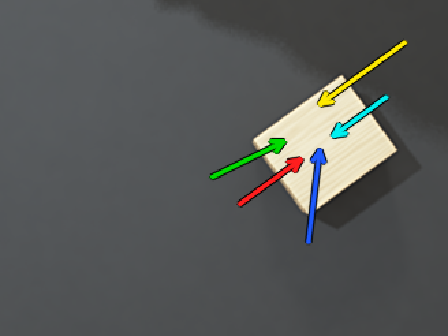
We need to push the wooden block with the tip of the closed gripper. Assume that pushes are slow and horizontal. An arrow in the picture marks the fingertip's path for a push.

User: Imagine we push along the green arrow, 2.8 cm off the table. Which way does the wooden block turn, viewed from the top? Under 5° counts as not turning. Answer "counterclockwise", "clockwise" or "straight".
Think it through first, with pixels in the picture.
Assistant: The push goes from [212, 177] to [283, 141].
In the picture, it goes mostly right.
The center of mass is at [321, 146].
The push's line passes above the center of mass.
Pushing right, above the center of mass, turns it clockwise.
Answer: clockwise
